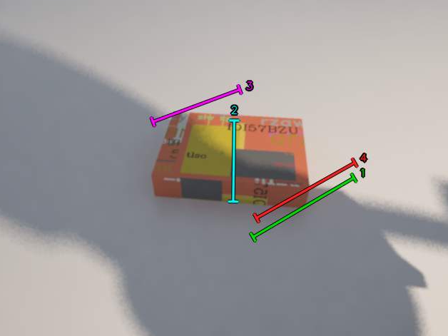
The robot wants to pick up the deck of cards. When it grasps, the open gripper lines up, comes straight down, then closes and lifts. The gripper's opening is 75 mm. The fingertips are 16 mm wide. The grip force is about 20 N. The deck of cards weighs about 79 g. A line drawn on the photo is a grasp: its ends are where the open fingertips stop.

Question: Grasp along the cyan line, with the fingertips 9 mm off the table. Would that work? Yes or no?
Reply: Yes
